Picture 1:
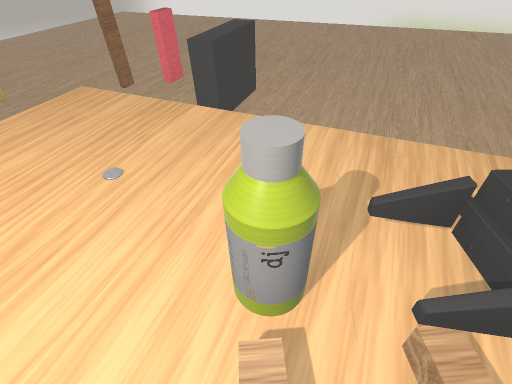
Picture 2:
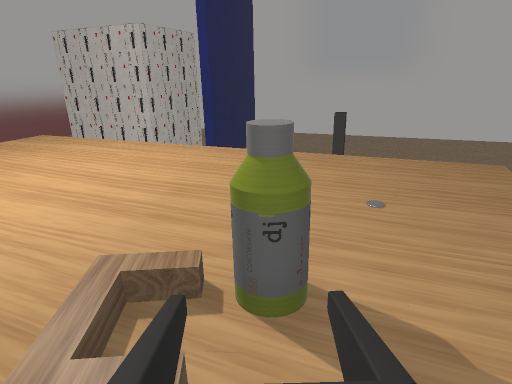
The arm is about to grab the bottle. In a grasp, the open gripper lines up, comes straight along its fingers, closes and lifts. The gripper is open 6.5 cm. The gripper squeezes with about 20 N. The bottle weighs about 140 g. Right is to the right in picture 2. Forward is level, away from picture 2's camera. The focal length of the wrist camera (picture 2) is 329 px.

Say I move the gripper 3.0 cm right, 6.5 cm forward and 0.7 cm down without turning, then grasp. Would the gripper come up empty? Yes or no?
Yes
